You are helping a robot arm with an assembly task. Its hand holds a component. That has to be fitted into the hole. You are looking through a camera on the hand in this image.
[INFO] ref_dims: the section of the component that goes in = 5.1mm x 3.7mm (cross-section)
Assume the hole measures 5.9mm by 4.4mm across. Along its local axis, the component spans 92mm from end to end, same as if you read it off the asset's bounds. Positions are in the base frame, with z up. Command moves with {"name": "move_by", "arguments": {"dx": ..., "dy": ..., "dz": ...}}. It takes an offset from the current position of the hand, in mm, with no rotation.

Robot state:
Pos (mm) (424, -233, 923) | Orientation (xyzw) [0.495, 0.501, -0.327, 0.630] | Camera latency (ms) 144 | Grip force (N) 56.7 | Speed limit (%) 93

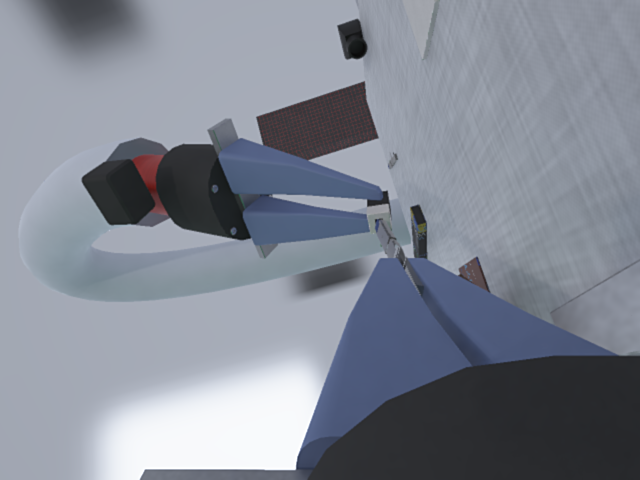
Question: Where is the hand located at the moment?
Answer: (424, -233, 923)
